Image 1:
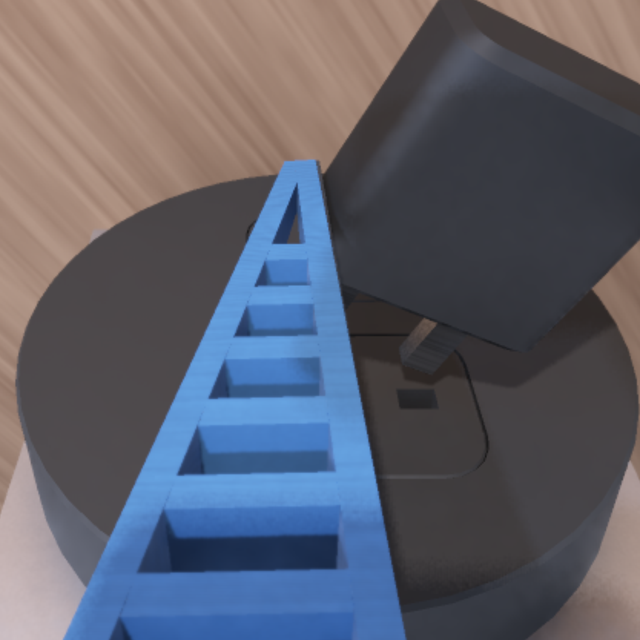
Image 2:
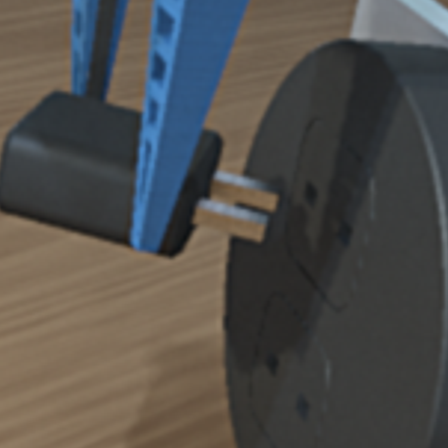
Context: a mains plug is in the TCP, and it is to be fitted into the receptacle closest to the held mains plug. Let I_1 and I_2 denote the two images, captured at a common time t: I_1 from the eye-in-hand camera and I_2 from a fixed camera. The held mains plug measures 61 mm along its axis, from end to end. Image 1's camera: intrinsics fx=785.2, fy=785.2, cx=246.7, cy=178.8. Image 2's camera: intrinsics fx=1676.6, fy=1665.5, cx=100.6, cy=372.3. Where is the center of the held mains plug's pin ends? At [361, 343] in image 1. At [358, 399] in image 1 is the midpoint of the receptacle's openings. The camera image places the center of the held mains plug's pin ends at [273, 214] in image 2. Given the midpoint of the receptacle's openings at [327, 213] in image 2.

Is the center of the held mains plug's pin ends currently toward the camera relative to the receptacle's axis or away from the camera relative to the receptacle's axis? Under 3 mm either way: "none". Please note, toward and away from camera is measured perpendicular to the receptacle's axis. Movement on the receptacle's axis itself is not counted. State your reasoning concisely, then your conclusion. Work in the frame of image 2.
Image 2: tip at [273, 214], receptacle at [327, 213]
Image 1: tip at [361, 343], receptacle at [358, 399]
Let g be the gap along the axis, d the offset away from image 2's camera, and s the offset downward in image 2
s ≈ 0.8 mm
In image 2 it looks 12.0 mm out along the axis: 0.91 g + 0.41 d = 12.0
In image 1 it looks 0.0 mm across the axis (right is positive): 0.85 d - 0.52 s = 0.0
Solving: g = 13.0 mm, d = 0.5 mm
So: none

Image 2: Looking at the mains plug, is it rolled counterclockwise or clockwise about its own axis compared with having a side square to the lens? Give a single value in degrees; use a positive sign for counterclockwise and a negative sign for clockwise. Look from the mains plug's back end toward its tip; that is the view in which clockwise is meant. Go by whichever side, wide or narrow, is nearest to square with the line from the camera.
-19

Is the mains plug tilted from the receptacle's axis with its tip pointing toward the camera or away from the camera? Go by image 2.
toward

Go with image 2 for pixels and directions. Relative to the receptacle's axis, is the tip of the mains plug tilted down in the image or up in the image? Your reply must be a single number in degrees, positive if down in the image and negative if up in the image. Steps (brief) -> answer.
Tip at [273, 214]
50 mm back along its center line: [64, 158]
If it were straight, that would be at [61, 204]
The difference has a component of 47.8 px up in the image
At about 4.44 px/mm, that's 47.8 / 4.44 = 10.8 mm
Its back end leans asin(10.8 / 50) = 12° that way, so its tip points down in the image
So: 12
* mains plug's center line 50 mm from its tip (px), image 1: [536, 127]
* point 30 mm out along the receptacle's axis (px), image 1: [366, 271]
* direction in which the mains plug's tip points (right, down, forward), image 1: [-0.44, 0.74, 0.50]
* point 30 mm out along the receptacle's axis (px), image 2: [204, 207]
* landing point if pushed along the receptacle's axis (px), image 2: [326, 216]
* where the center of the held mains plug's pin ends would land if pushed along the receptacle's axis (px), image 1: [358, 395]
